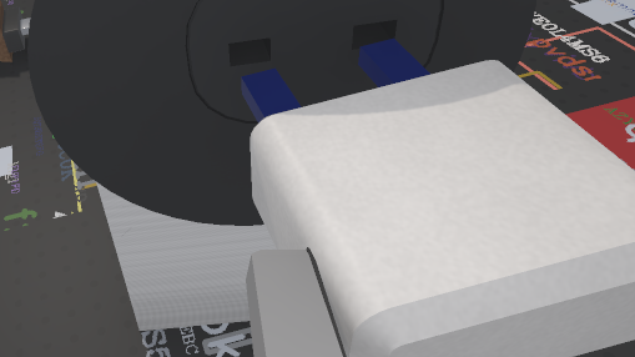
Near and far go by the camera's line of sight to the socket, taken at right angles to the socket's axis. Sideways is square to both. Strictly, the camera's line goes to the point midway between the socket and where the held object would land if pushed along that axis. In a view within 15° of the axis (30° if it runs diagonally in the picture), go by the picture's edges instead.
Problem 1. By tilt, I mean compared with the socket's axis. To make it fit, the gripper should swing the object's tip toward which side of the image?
Right
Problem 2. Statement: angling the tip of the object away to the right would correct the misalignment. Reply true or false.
true
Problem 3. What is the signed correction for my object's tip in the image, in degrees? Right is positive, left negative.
9°
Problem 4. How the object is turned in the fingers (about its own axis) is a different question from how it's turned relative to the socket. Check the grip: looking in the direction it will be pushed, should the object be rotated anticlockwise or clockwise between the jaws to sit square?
It should be rotated clockwise between the jaws.
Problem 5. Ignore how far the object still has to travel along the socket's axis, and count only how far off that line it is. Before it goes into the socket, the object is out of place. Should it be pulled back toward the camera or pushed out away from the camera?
Pulled back
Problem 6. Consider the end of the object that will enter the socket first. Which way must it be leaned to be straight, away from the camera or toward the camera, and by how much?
Away from the camera, 5°
